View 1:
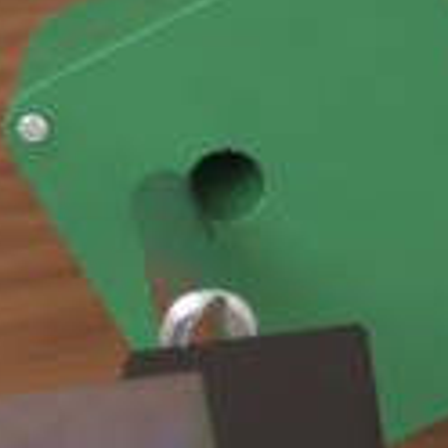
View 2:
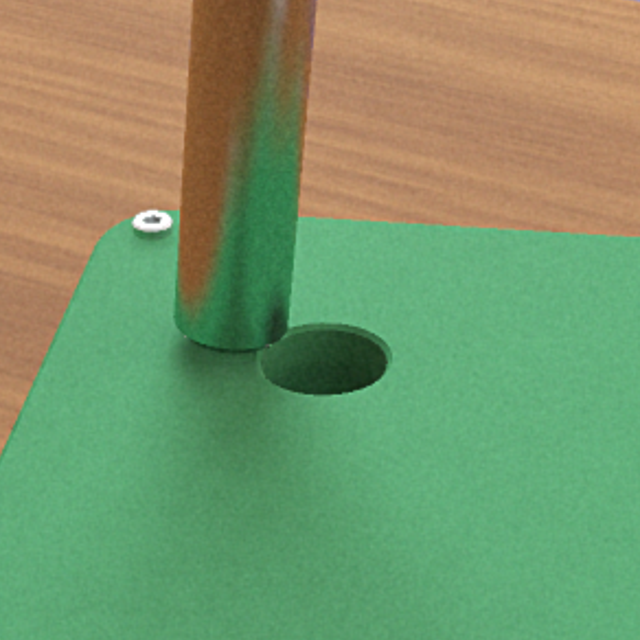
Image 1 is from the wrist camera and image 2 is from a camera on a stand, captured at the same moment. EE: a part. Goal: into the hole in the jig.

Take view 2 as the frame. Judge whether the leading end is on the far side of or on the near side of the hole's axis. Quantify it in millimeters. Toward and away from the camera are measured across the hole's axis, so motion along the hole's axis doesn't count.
4.3 mm to the far side
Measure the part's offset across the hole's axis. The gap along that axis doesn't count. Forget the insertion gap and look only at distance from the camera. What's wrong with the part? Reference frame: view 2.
Too far from the camera.
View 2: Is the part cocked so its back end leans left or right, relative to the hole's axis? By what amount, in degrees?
5.9 deg right
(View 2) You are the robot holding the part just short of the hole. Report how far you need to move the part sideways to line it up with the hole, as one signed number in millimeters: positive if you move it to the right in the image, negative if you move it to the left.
+8.8 mm
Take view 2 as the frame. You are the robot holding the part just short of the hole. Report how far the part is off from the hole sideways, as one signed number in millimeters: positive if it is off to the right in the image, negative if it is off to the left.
-8.8 mm
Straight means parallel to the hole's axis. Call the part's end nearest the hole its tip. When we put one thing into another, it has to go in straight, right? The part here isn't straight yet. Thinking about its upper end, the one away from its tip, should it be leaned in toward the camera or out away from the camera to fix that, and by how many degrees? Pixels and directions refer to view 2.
In toward the camera, 2.5 degrees.
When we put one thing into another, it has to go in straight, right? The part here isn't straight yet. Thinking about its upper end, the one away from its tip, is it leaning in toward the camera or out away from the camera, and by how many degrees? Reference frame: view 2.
Out away from the camera, 2.5 degrees.
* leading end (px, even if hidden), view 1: (164, 202)
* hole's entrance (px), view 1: (226, 188)
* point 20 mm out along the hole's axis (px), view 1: (241, 244)
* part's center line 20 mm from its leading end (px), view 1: (179, 247)
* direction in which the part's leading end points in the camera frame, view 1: [-0.18, -0.23, 0.96]
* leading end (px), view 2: (230, 331)
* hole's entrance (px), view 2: (324, 358)
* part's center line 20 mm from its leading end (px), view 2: (244, 139)
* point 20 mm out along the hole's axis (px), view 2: (320, 169)
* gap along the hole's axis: 0.6 mm
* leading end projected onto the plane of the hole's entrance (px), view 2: (230, 336)
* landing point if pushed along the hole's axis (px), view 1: (163, 200)
